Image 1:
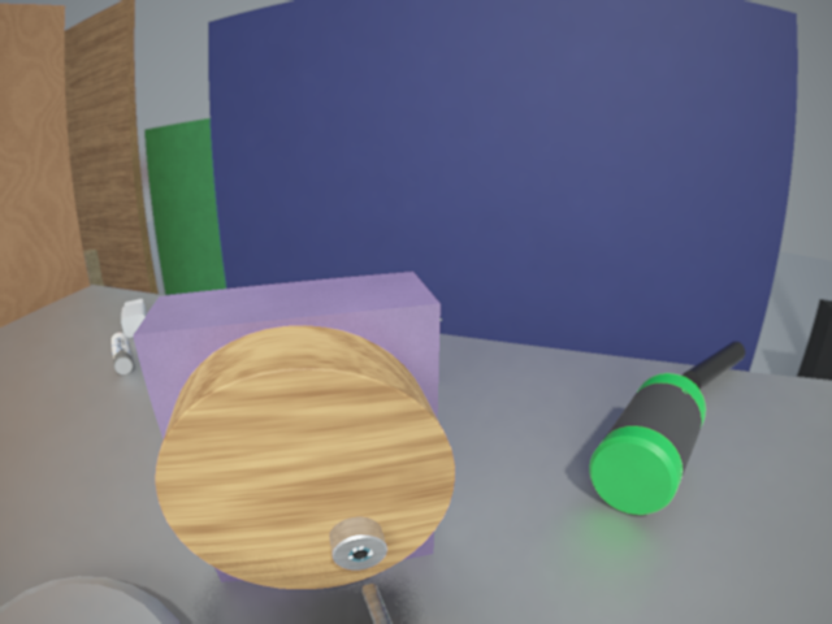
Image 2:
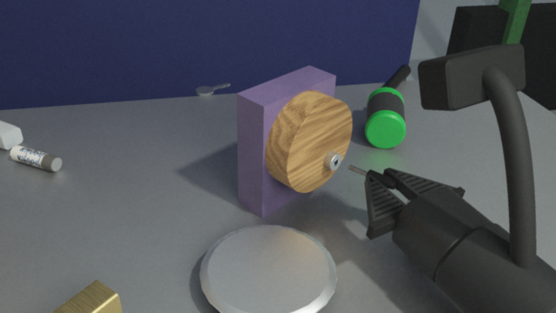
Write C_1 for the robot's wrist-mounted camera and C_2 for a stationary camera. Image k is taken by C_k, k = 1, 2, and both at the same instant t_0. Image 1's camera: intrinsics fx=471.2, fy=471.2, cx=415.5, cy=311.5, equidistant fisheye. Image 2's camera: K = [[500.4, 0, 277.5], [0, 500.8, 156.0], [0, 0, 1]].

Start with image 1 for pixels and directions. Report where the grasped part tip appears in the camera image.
[368, 586]
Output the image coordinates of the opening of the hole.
[360, 554]
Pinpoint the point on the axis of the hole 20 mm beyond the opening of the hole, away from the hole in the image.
[374, 614]
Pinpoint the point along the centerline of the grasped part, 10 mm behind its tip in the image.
[380, 617]
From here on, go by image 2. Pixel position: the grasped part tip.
[348, 166]
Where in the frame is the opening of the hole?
[336, 162]
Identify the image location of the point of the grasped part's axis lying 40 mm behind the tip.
[393, 185]
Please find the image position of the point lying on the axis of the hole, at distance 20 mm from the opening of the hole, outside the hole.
[355, 172]
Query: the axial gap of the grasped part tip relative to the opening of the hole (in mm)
12.8 mm
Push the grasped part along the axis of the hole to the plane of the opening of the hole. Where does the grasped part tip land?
[336, 160]
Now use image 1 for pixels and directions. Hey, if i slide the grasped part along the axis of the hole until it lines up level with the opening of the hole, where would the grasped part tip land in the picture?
[359, 549]
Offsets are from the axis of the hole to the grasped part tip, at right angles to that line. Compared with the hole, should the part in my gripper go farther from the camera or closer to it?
It should go farther from the camera.
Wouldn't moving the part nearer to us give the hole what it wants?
No
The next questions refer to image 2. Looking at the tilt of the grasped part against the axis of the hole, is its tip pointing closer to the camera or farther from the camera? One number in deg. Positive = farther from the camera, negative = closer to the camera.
-5
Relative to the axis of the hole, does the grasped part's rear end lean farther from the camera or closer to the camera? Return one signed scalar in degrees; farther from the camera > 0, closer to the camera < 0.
5
